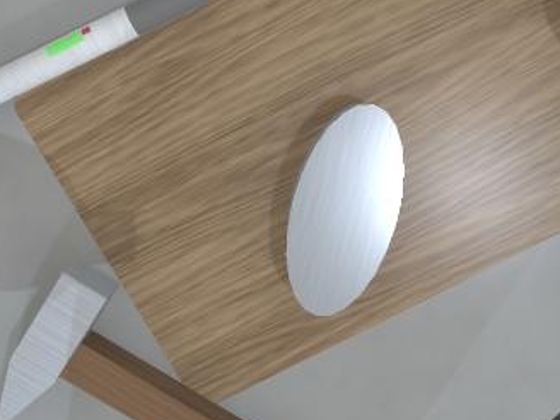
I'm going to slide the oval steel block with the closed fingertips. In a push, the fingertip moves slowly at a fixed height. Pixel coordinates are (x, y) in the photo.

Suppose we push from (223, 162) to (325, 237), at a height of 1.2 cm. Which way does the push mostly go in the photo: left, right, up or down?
right

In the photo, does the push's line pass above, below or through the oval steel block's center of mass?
Below it

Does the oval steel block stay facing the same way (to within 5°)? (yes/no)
no
